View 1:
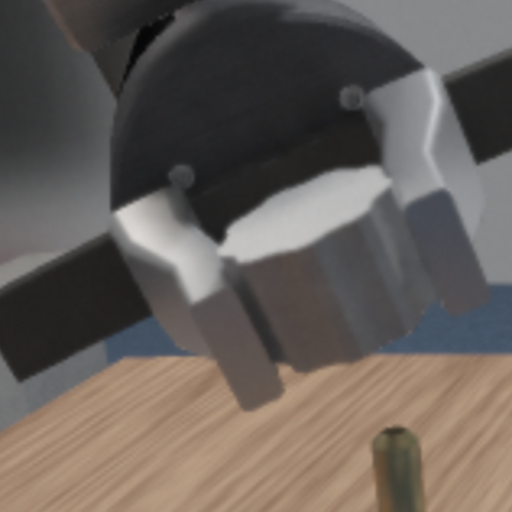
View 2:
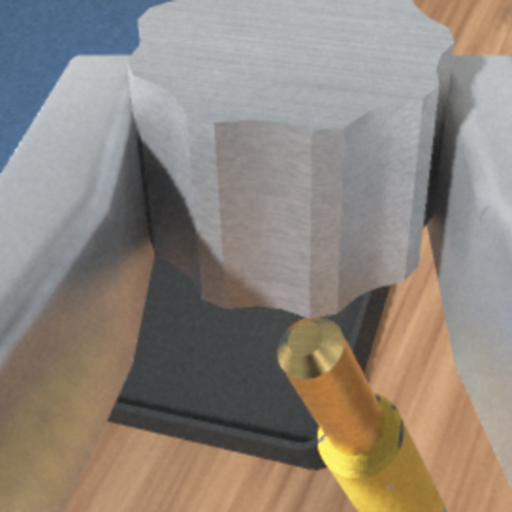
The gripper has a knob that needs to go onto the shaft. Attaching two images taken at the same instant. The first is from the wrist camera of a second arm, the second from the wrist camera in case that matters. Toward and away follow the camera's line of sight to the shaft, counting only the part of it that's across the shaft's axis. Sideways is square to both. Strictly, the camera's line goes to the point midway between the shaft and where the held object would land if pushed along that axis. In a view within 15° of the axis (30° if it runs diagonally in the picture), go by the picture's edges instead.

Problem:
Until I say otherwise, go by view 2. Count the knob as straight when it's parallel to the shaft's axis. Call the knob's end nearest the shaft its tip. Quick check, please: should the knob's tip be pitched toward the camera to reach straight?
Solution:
No

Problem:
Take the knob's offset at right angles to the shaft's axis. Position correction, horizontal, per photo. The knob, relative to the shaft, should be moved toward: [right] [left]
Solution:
Left

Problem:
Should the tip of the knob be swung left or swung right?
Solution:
It should be swung right.

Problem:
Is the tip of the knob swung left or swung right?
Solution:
It's swung left.

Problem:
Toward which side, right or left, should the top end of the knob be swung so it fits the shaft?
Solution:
left
